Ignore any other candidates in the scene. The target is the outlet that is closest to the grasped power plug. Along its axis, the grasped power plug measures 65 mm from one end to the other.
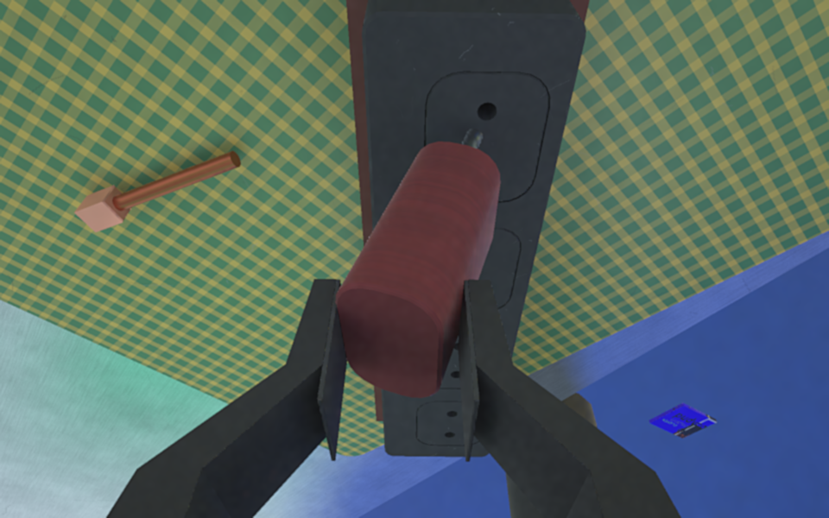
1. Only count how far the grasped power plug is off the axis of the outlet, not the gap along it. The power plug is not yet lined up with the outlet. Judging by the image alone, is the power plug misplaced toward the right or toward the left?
Toward the left
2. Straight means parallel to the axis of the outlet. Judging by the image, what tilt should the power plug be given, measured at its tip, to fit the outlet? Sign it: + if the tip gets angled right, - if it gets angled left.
-19°
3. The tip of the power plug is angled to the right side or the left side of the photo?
It is angled to the right side.
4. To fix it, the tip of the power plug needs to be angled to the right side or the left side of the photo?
It needs to be angled to the left side.
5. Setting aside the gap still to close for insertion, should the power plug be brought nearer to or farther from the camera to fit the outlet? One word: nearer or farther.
nearer
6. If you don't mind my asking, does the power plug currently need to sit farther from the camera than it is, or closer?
closer
